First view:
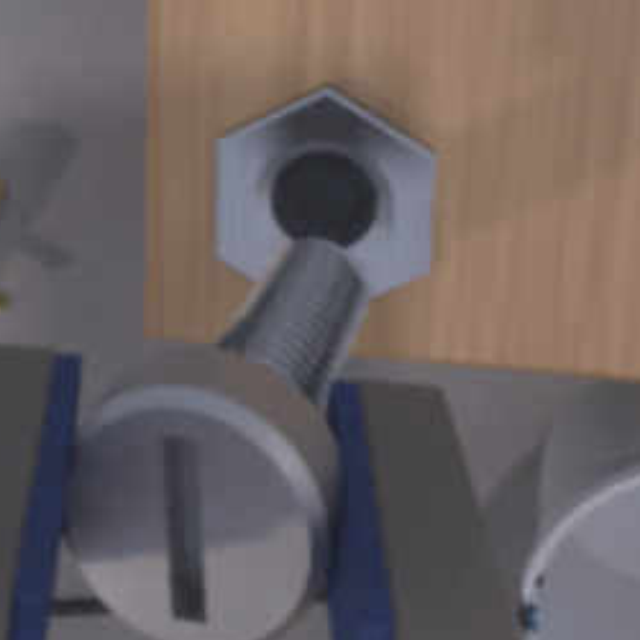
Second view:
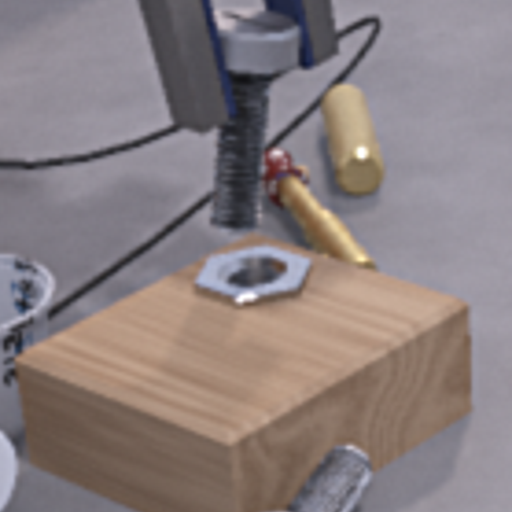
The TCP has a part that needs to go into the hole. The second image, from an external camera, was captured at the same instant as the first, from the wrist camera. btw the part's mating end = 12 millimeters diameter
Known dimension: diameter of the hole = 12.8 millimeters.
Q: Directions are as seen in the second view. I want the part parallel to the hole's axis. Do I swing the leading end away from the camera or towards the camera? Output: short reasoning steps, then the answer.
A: If it were straight, the part would be seen about 66° from end-on
It's seen about 70° from end-on
Its tail end leans 70 - 66 = 4° away from the camera, so its leading end points towards the camera
So: away
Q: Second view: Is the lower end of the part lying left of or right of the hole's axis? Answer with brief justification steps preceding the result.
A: Leading end at (234, 225), hole at (252, 271)
Gap along the axis ≈ 10.5 mm
Pushed straight in, it lands at (238, 267)
Its miss has a component of 13.9 px left
Scale that way ≈ 4.23 px/mm
Offset = 13.9 / 4.23 = 3.3 mm
So: left
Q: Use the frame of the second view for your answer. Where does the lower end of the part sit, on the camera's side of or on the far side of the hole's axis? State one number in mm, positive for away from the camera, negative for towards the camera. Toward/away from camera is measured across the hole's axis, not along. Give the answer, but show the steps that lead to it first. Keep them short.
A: The second view: leading end at (234, 225), hole at (252, 271)
The first view: leading end at (318, 287), hole at (322, 209)
Let g be the gap along the axis, d the offset away from the second view's camera, and s the offset to the right in the second view
s ≈ -3.3 mm
In the second view it looks 10.8 mm out along the axis: 0.91 g + 0.42 d = 10.8
In the first view it looks 0.7 mm across the axis (right is positive): -0.62 d - 0.78 s = 0.7
Solving: g = 10.5 mm, d = 3.0 mm
So: 3.0
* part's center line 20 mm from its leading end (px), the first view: (272, 371)
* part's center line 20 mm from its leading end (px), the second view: (241, 141)
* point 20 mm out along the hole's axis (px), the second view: (245, 191)
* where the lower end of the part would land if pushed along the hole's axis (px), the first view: (323, 244)
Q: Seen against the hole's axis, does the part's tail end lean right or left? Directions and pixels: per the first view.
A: left
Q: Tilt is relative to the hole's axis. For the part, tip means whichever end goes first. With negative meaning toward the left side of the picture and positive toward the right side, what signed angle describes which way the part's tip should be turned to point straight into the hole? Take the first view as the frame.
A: -10°
